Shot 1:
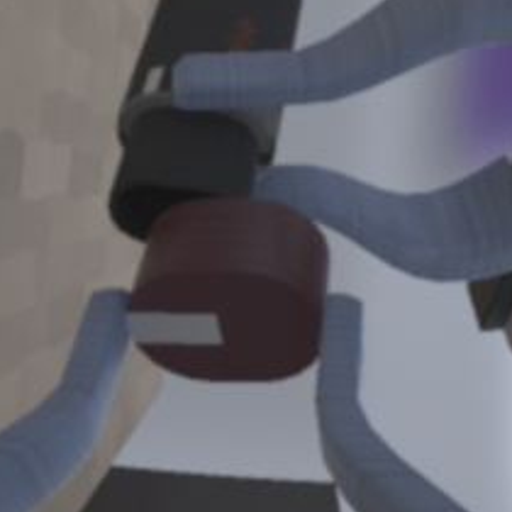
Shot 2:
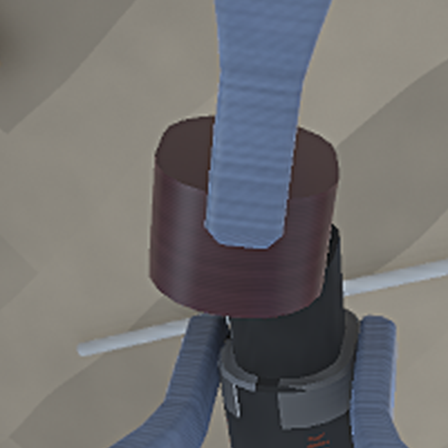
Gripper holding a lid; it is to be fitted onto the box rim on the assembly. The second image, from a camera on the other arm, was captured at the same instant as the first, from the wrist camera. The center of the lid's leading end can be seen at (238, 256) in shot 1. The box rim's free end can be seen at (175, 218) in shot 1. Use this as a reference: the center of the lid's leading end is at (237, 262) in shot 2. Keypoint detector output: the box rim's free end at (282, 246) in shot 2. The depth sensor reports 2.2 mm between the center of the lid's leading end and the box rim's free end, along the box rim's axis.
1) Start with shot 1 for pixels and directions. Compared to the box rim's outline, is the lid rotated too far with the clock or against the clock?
against
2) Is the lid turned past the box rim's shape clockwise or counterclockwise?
counterclockwise
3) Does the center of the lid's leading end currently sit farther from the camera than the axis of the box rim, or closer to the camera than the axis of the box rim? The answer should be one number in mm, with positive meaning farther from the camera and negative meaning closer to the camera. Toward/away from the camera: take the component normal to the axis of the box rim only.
2.6
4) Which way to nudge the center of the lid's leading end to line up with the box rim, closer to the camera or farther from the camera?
Closer
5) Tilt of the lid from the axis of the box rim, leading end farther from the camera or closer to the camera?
Farther
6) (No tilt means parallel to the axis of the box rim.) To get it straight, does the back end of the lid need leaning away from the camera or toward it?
Away from the camera
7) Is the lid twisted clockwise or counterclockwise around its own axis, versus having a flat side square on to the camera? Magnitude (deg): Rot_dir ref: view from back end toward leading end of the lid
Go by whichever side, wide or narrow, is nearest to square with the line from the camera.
Counterclockwise, 16°
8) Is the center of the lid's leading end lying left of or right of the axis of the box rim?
Right
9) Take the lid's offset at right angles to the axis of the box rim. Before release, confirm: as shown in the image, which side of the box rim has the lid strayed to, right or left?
Right
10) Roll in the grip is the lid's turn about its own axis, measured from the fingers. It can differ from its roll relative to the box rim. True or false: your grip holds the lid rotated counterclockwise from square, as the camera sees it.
True
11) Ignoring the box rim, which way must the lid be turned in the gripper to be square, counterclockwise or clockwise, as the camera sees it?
It must be turned clockwise in the gripper.
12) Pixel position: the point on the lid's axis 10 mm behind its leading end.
(228, 304)
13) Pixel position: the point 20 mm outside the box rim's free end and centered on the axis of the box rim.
(147, 337)
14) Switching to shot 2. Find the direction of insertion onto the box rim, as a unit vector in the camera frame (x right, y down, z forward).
[0.01, 0.93, 0.38]
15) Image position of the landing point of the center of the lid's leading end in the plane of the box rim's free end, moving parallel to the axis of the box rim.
(238, 278)
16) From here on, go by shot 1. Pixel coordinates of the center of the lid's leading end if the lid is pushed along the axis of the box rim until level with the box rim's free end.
(241, 243)
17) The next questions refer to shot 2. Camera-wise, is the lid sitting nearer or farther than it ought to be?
nearer
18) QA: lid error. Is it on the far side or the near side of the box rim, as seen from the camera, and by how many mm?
Near side, 8.3 mm
